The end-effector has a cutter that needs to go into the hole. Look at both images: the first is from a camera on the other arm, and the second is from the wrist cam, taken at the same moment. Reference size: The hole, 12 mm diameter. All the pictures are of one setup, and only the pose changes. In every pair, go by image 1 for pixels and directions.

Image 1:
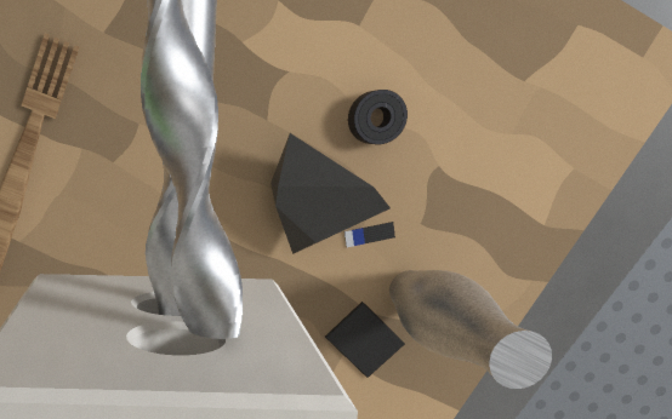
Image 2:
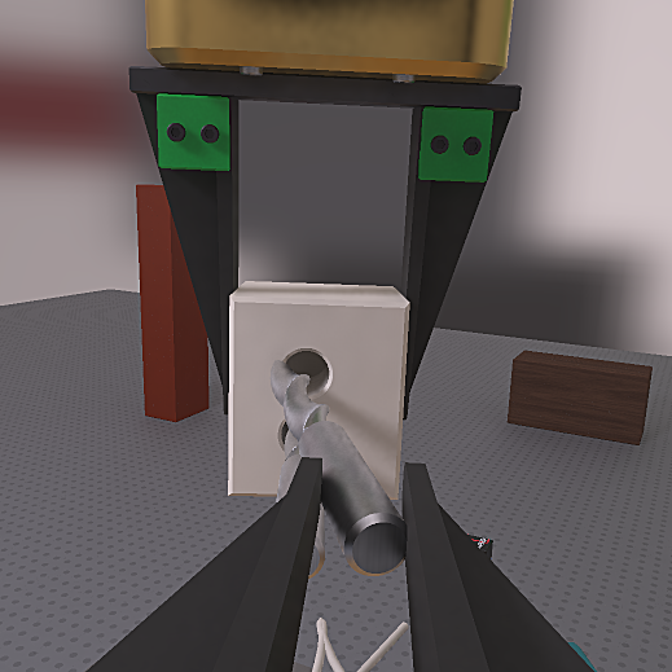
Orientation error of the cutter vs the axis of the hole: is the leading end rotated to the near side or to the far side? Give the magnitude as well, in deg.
1 deg to the near side
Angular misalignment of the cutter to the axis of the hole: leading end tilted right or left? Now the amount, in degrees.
11 deg right
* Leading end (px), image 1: (213, 331)
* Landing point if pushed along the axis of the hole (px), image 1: (212, 337)
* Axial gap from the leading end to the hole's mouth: 0.9 mm

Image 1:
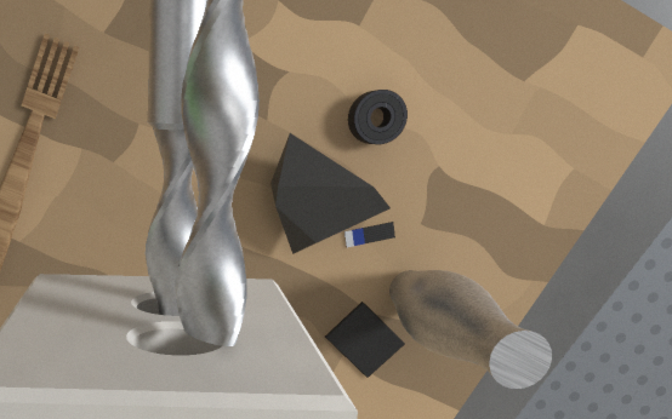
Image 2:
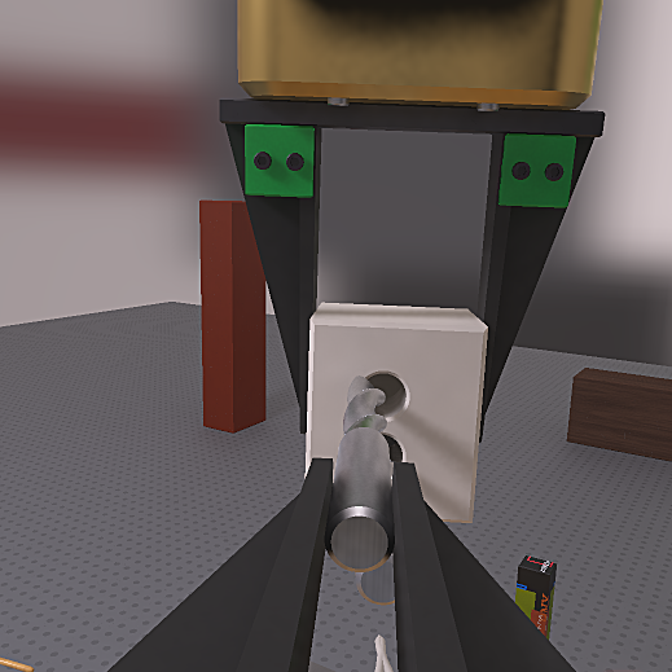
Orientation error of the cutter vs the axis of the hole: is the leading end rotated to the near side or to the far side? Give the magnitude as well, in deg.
0 deg
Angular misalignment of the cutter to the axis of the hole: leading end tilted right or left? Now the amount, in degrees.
0 deg
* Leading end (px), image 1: (208, 335)
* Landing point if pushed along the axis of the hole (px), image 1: (208, 341)
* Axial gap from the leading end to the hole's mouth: 0.9 mm
